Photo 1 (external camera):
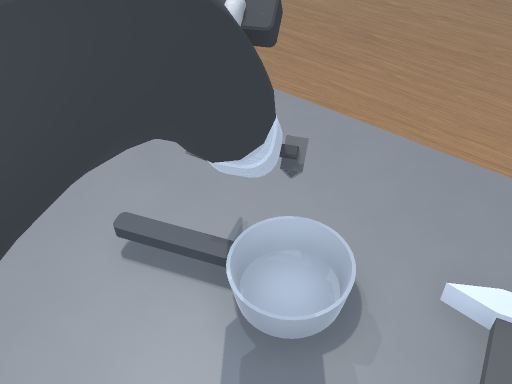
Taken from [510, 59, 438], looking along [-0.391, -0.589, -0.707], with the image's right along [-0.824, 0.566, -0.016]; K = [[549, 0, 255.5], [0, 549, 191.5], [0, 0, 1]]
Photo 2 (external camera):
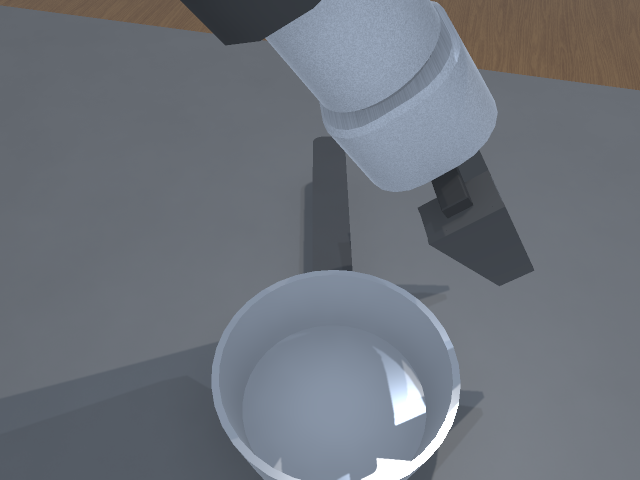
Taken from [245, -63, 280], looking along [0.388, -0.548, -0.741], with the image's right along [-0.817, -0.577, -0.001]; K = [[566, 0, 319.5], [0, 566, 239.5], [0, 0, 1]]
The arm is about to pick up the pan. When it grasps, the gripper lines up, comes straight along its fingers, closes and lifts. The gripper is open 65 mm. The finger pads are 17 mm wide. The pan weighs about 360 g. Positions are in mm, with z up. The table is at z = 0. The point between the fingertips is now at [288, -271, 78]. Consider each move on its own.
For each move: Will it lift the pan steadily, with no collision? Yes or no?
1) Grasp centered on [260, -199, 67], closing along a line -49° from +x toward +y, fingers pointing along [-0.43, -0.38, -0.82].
No
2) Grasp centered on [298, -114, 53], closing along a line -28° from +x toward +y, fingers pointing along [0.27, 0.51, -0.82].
No
